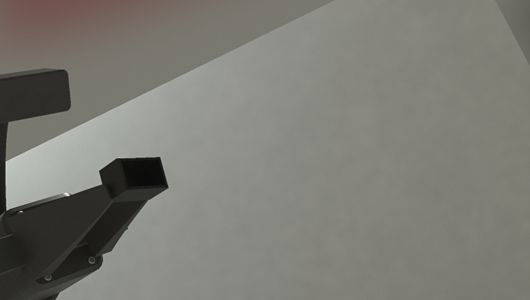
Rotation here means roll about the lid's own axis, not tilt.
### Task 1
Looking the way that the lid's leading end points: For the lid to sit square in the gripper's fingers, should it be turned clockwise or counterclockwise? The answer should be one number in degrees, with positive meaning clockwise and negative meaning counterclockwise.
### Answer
11.2
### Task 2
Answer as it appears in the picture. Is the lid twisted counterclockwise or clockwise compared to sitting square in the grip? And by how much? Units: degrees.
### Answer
clockwise, 11.2°
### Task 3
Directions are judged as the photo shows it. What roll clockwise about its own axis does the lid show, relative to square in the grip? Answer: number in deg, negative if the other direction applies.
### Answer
11.2
